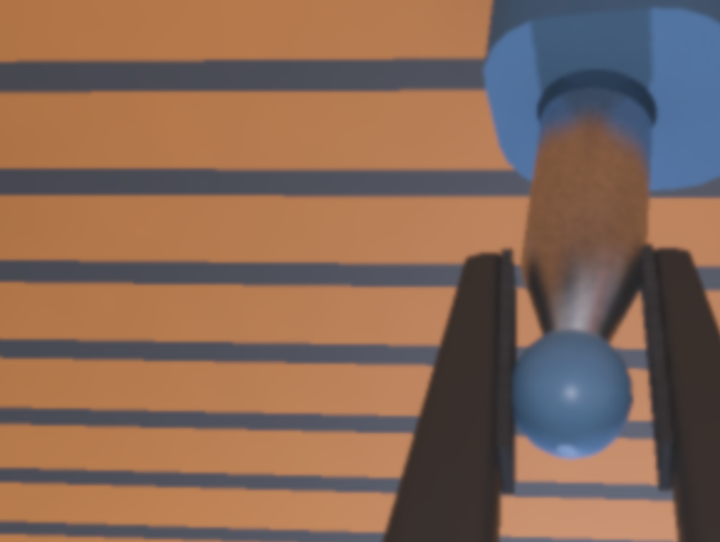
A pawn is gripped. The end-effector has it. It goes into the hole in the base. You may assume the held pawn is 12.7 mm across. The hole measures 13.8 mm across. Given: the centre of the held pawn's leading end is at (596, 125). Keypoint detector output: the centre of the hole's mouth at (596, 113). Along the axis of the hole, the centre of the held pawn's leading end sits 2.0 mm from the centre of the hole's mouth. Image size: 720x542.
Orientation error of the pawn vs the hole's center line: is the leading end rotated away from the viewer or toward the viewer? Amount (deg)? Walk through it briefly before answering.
Leading end at (596, 125)
30 mm back along its center line: (574, 354)
If it were straight, that would be at (592, 352)
The difference has a component of 2.6 px away from the viewer
At about 6.18 px/mm, that's 2.6 / 6.18 = 0.4 mm
Its rear end leans asin(0.4 / 30) = 1° that way, so its leading end points toward the viewer
Final answer: toward, 1 degree
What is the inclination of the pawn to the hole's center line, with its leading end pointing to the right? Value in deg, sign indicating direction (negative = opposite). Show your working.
Leading end at (596, 125)
30 mm back along its center line: (574, 354)
If it were straight, that would be at (592, 352)
The difference has a component of 17.8 px to the left
At about 10.59 px/mm, that's 17.8 / 10.59 = 1.7 mm
Its rear end leans asin(1.7 / 30) = 3° that way, so its leading end points to the right
Final answer: 3
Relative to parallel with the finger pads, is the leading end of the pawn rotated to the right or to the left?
right
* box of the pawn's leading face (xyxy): [545, 88, 648, 159]
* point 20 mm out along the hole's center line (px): (594, 252)
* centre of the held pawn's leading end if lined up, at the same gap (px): (596, 125)
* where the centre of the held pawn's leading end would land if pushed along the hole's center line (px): (596, 112)
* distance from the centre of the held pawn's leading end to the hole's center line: 0.1 mm
